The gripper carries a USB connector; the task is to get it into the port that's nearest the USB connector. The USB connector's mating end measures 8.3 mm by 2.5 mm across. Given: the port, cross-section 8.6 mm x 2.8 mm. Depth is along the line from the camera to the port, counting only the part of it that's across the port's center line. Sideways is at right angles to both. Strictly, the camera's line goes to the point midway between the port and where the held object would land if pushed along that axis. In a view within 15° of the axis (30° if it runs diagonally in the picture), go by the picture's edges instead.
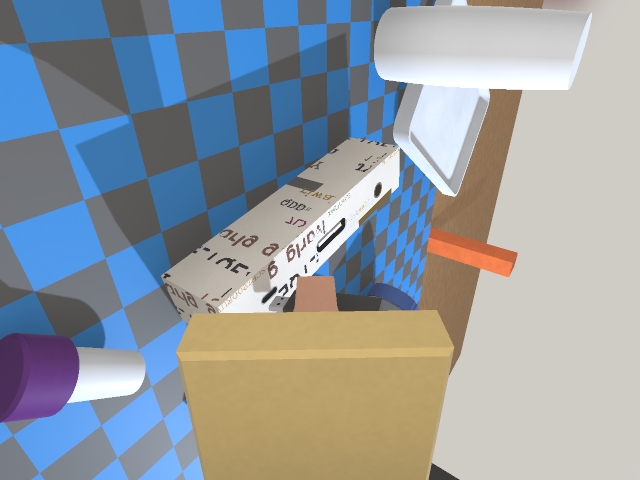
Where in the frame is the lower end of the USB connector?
(272, 303)

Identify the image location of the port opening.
(269, 295)

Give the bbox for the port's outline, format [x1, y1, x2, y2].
[262, 286, 276, 303]

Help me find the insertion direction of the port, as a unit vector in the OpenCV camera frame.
[-0.81, -0.29, 0.50]

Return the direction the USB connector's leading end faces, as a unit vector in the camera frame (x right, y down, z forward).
[-0.96, -0.05, 0.28]

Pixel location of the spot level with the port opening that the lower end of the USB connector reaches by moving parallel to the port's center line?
(266, 299)

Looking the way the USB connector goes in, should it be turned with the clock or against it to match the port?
Against it

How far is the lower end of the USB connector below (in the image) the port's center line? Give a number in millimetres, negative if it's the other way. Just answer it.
+2.3

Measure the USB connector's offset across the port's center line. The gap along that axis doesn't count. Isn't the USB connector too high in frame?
No

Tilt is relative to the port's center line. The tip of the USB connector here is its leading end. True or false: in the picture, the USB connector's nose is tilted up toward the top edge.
False

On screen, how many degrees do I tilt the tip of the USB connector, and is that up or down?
18°, up

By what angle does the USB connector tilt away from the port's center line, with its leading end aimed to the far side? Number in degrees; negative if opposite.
-9

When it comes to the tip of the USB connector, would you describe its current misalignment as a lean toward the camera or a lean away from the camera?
Toward

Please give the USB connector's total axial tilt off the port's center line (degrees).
20
